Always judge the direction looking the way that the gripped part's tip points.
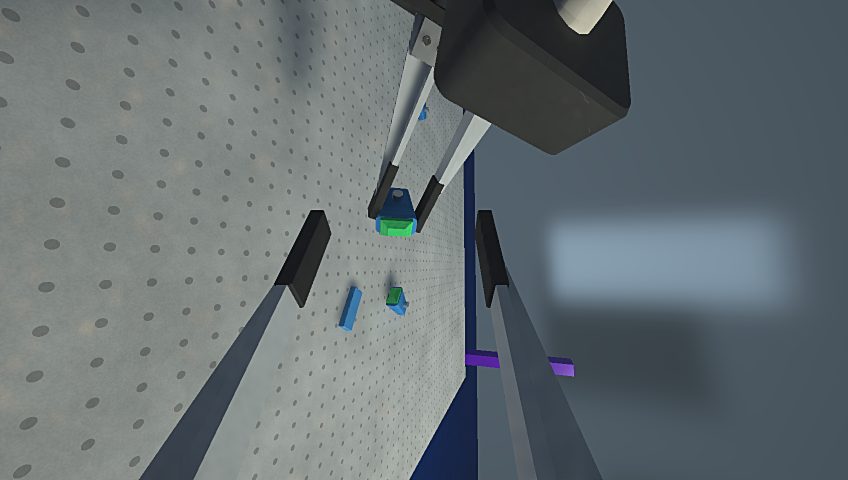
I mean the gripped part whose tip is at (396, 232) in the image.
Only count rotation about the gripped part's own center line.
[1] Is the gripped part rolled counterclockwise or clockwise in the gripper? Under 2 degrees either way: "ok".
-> clockwise
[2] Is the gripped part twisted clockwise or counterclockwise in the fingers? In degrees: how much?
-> 20 degrees clockwise
